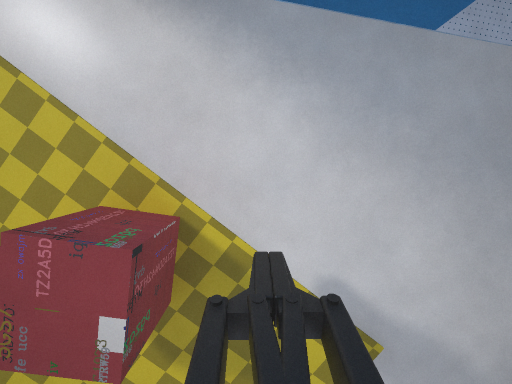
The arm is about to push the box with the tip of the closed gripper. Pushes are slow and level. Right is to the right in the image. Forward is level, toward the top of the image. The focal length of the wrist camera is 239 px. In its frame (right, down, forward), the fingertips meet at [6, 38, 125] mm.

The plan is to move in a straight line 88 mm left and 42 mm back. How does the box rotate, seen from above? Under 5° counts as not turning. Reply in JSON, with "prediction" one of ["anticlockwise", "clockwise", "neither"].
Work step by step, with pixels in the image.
The push goes from [268, 263] to [104, 338].
In the image, it goes mostly left.
The center of mass is at [108, 276]. Projected to the push's height, it's at [101, 281].
The push's line passes below the center of mass.
Pushing left, below the center of mass, turns it clockwise.
Answer: {"prediction": "clockwise"}
